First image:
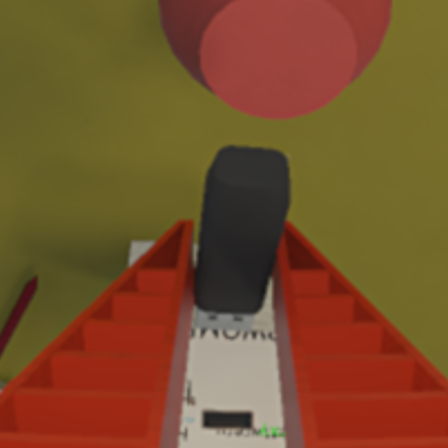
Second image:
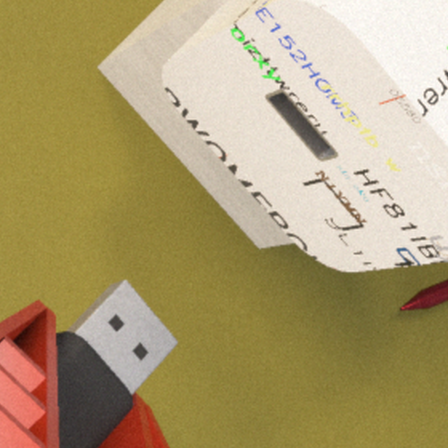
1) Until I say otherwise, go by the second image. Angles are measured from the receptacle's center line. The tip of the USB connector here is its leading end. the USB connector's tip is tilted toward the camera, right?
no
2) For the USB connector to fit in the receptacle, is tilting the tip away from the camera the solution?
No
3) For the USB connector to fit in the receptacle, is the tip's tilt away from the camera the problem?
Yes
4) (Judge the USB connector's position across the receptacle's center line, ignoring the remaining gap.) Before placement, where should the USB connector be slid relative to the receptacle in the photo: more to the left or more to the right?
It should be slid more to the left.
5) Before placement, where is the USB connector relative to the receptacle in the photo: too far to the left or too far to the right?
It's too far to the right.
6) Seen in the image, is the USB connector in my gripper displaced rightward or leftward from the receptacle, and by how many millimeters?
Rightward, 1.5 mm
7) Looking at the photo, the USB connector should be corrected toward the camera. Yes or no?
Yes
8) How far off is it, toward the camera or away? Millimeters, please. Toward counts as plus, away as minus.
-2.7 mm
